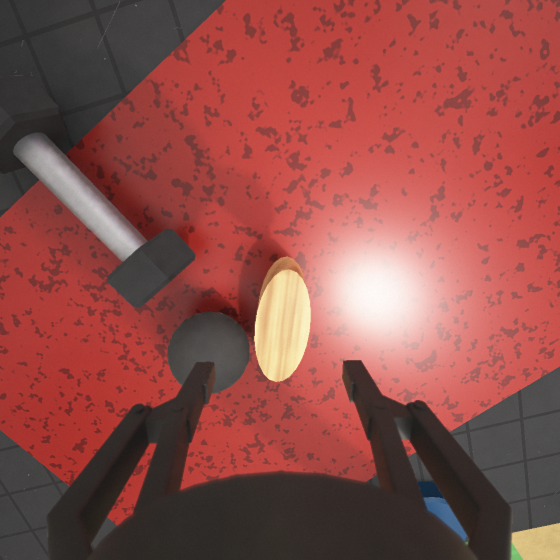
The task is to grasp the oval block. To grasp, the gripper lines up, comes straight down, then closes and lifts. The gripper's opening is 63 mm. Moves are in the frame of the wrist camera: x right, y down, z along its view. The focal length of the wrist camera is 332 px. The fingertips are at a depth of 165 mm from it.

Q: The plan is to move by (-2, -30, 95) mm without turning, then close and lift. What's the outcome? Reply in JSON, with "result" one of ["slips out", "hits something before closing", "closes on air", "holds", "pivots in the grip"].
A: {"result": "holds"}
